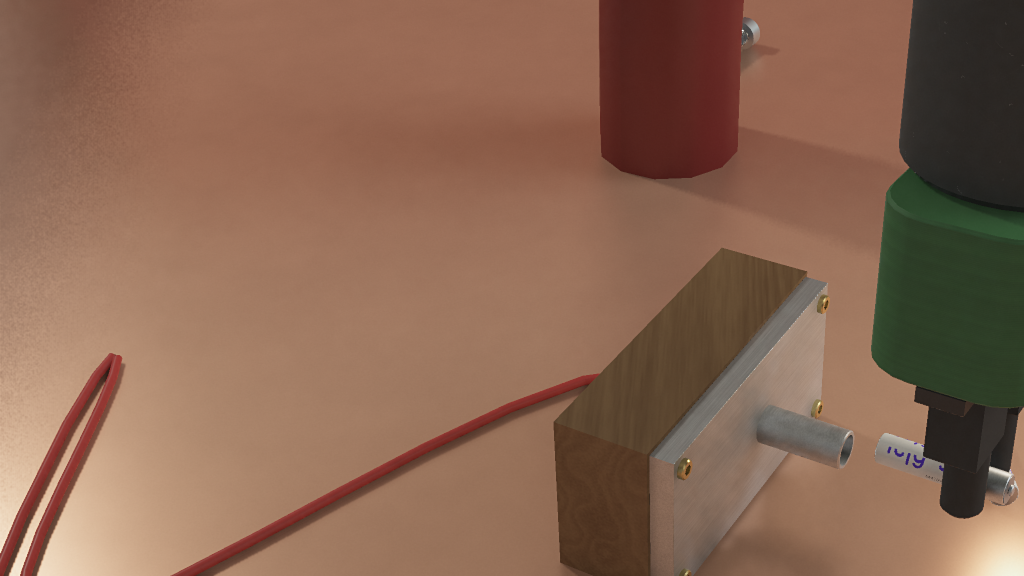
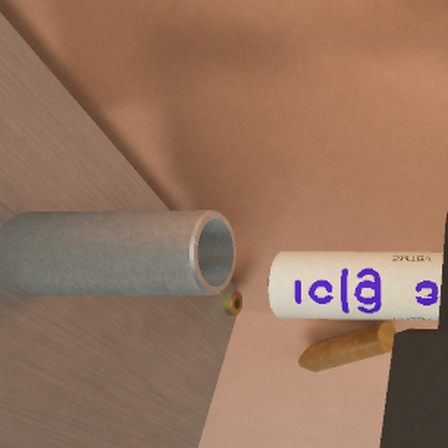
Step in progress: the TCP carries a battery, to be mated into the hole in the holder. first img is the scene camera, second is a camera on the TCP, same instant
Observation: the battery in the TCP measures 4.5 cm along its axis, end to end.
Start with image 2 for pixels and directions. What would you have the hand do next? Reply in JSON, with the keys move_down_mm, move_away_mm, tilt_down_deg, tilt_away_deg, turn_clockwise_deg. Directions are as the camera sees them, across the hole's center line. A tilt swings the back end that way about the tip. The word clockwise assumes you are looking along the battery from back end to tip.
{"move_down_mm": -5.1, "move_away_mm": 3.0, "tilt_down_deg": -1, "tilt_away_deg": -1, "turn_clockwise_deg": 0}
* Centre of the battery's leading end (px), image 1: [880, 447]
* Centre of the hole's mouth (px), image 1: [846, 450]
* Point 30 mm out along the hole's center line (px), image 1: [931, 478]
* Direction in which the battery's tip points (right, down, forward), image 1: [-0.83, -0.26, 0.49]
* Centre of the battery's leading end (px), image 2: [280, 284]
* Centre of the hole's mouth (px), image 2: [216, 252]
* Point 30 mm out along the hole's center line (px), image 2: [401, 251]
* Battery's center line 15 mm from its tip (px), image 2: [376, 285]
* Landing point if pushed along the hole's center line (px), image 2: [205, 284]
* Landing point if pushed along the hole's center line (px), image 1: [847, 436]
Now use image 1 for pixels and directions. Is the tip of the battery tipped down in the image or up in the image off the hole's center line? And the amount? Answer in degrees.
0°
